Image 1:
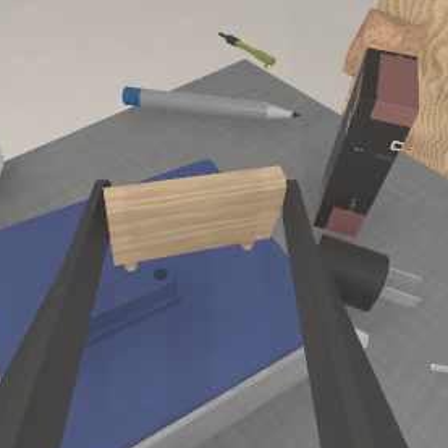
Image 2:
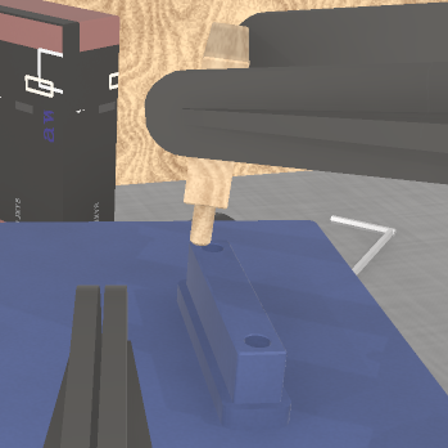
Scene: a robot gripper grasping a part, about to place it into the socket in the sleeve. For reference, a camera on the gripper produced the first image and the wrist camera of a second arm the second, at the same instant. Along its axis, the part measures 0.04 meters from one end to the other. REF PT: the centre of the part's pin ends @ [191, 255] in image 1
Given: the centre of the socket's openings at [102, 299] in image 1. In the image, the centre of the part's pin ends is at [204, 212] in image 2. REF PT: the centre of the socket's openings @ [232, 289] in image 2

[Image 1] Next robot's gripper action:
Swing the part's rear end 3.5 degrees left and 3.5 degrees away from the camera, pivoting on its lower end. Twist it 13.2 degrees counterclockwise, as seen from its rear end. Move the part 33.6 mm left and 9.5 mm towards the camera. Then slide it straight in.
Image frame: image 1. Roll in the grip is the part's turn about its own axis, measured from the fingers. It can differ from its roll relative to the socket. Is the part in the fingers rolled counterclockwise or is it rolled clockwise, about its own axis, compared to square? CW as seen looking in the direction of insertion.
counterclockwise
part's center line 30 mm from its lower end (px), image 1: [197, 206]
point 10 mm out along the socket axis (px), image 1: [97, 285]
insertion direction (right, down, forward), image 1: [-0.05, 0.66, 0.75]
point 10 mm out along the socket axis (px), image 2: [237, 245]
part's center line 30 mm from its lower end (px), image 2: [222, 84]
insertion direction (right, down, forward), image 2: [-0.05, 0.88, 0.48]
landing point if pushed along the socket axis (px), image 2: [202, 226]
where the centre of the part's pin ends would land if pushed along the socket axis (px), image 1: [191, 261]
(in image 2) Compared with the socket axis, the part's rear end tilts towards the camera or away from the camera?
away
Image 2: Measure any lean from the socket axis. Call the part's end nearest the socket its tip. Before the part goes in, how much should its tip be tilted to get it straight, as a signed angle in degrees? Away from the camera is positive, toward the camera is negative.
+3.3°
